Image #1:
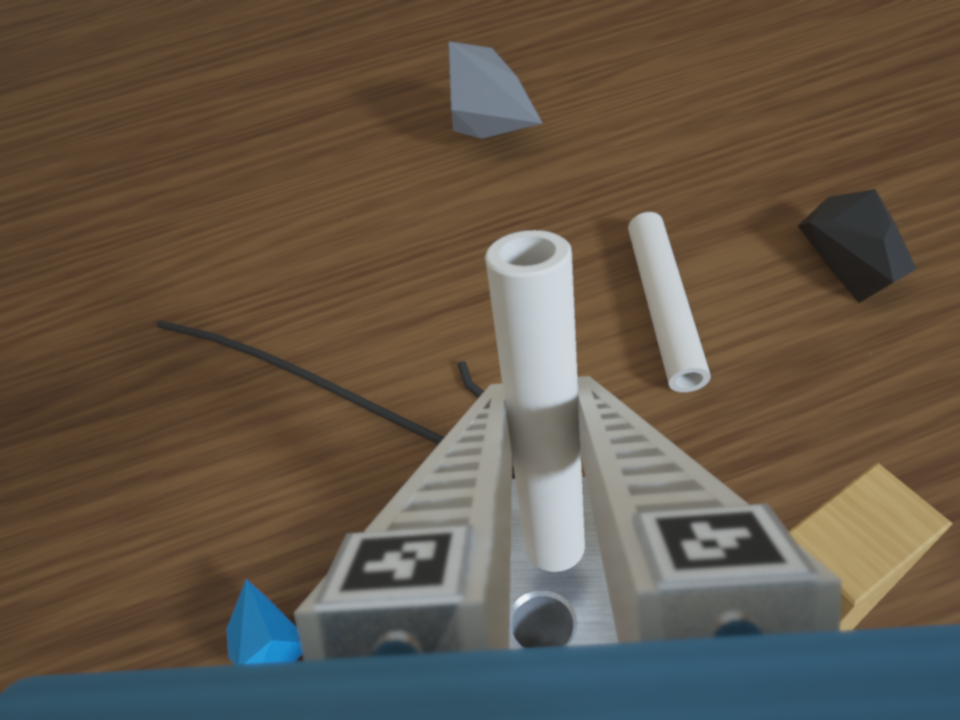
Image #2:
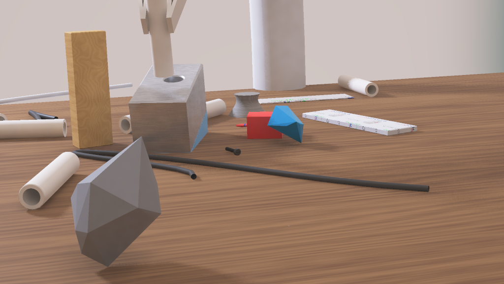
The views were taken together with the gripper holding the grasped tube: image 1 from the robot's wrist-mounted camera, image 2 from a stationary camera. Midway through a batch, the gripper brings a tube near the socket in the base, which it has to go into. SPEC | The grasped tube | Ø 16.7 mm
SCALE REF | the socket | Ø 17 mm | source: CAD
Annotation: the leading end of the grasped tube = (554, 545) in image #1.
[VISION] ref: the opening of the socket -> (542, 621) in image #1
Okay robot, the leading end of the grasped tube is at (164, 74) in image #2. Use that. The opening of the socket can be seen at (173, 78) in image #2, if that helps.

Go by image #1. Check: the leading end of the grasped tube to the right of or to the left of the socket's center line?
right

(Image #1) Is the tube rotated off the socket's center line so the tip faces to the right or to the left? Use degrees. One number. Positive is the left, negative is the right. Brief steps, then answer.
Tip at (554, 545)
50 mm back along its center line: (542, 417)
If it were straight, that would be at (542, 417)
The difference has a component of 0.0 px to the right
At about 4.26 px/mm, that's 0.0 / 4.26 = 0.0 mm
Its back end leans asin(0.0 / 50) = 0° that way
=> 0

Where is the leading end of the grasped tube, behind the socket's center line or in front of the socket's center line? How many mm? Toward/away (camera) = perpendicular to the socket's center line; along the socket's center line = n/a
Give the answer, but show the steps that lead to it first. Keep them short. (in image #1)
Image #1: tip at (554, 545), socket at (542, 621)
Image #2: tip at (164, 74), socket at (173, 78)
Let g be the gap along the axis, d the offset away from image #1's camera, and s the offset to the right in image #1
s ≈ 5.6 mm
In image #1 it looks 19.5 mm out along the axis: 0.5 g + 0.87 d - 0.02 s = 19.5
In image #2 it looks 4.4 mm out along the axis: 0.94 g - 0.33 d + 0.04 s = 4.4
Solving: g = 10.3 mm, d = 16.6 mm
=> behind, 16.6 mm

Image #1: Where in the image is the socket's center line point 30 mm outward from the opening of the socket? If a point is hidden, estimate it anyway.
(534, 556)

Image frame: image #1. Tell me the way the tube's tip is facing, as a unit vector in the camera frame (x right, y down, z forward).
[0.12, 0.77, 0.63]

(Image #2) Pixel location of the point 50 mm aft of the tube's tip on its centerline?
(158, 15)

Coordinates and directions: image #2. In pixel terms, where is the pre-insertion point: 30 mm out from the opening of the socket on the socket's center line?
(170, 45)

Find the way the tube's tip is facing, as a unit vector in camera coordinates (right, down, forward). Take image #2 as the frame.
[0.05, 0.91, 0.41]

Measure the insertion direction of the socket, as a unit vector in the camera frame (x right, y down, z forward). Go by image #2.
[0.05, 0.91, 0.41]

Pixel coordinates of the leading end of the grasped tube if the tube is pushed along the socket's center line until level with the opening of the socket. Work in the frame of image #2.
(165, 85)

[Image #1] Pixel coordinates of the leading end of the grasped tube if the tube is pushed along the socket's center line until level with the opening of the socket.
(556, 566)

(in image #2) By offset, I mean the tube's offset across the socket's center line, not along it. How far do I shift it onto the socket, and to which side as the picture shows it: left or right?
7.8 mm to the right
